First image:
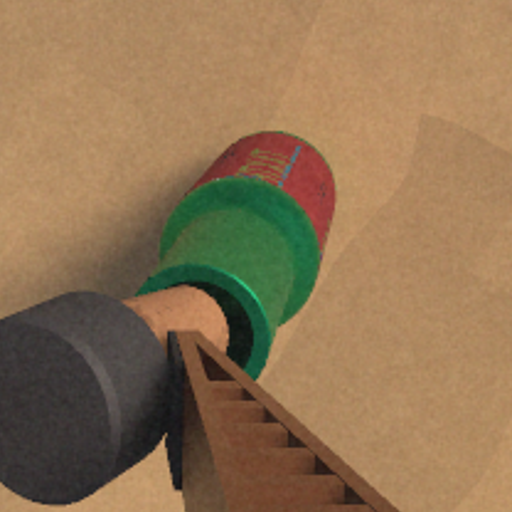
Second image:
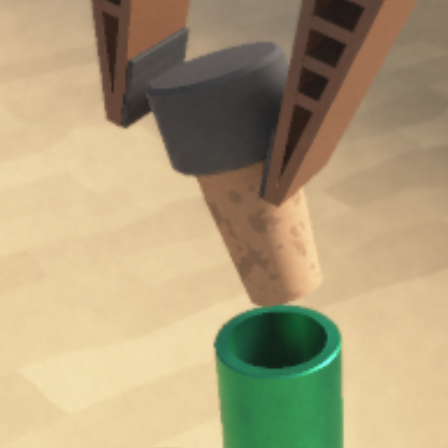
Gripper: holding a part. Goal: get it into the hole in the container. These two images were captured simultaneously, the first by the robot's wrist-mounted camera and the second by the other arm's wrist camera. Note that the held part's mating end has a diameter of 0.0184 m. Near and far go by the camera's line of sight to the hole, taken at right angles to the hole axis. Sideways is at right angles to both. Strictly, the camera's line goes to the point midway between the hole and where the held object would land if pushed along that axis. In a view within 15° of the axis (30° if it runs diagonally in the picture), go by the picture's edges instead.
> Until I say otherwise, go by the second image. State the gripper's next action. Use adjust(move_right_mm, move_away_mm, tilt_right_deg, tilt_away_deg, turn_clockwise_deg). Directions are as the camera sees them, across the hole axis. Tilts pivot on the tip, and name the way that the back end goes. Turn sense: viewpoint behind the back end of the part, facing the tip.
adjust(-2.1, -3.4, 14, -10, 0)
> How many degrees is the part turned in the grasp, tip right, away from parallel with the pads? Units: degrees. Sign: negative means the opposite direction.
32
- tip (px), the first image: (187, 329)
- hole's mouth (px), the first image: (196, 335)
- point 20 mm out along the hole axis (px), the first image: (175, 375)
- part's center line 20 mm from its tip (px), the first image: (126, 362)
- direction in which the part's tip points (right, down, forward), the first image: [0.54, -0.13, 0.83]
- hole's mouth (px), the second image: (277, 338)
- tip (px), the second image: (285, 288)
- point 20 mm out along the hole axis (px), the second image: (272, 250)
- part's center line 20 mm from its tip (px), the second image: (254, 193)
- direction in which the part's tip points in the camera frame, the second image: [0.27, 0.88, 0.39]
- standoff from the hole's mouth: 0.93 cm
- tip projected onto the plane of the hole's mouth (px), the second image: (287, 328)
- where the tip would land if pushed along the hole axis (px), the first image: (196, 313)
